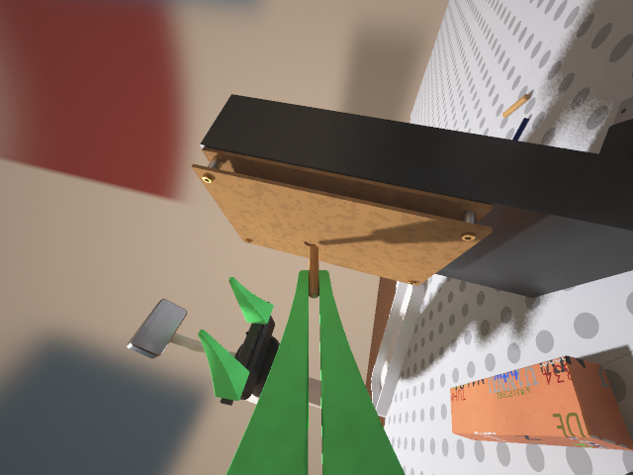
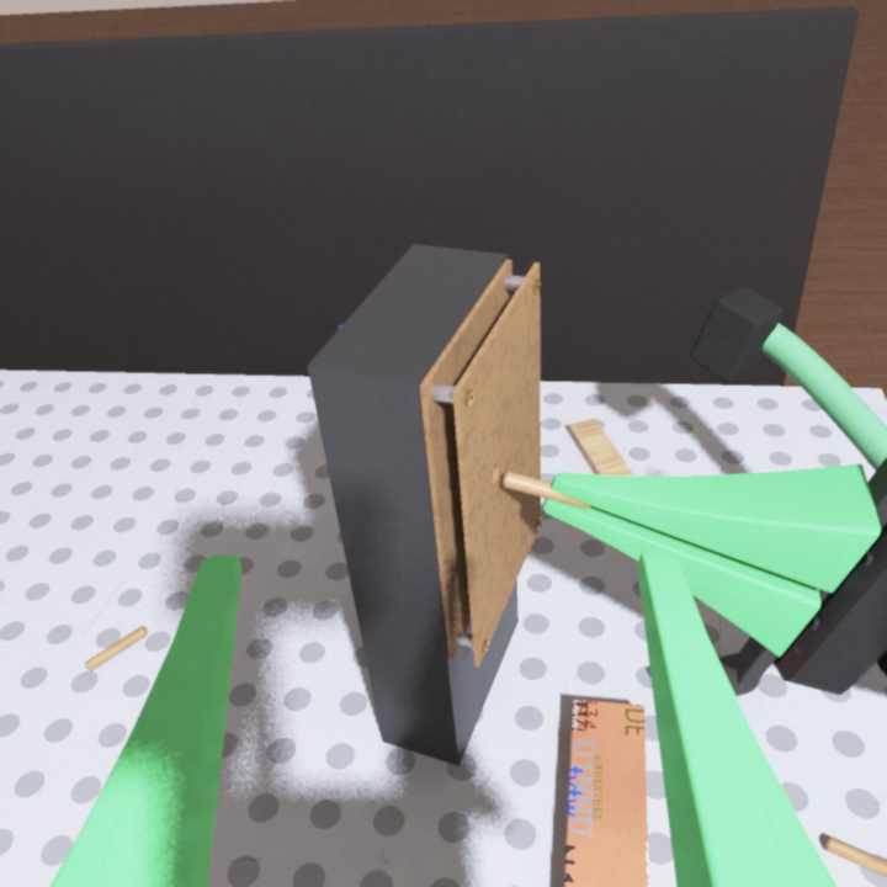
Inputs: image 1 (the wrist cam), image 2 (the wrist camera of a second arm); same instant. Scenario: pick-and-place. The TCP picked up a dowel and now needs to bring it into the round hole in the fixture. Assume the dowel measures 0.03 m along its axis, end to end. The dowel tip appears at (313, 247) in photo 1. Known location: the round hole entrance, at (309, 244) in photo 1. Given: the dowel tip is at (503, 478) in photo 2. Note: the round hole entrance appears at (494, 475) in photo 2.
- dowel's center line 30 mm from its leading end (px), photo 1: (314, 296)
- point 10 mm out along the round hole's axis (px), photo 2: (523, 481)
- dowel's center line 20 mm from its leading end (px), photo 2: (561, 494)
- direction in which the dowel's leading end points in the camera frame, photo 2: [-0.97, -0.26, -0.01]
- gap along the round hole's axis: 2.1 mm
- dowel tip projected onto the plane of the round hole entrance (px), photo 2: (497, 477)
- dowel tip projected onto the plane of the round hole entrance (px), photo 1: (314, 243)

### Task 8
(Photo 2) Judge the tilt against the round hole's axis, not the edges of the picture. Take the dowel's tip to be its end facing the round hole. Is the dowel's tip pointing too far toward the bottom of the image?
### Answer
No

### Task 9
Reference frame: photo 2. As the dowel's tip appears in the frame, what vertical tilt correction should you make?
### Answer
Tip tilted down

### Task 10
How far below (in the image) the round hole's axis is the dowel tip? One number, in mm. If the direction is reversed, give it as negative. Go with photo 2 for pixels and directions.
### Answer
0.4

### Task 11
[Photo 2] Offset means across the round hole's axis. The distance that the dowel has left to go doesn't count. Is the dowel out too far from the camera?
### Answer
Yes

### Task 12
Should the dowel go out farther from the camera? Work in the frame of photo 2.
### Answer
No

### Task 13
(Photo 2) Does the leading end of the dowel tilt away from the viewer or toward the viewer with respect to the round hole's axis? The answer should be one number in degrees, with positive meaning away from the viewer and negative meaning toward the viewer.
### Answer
-20

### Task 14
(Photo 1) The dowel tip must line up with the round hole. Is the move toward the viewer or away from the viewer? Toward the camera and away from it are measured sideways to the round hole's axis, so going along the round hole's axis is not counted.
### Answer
away

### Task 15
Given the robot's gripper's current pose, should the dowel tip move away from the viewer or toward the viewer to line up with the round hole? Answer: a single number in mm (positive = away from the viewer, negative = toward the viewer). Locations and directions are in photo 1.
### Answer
2.9

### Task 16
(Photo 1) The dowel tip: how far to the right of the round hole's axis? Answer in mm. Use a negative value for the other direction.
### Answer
2.5

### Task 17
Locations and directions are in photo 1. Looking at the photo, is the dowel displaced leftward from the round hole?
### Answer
No
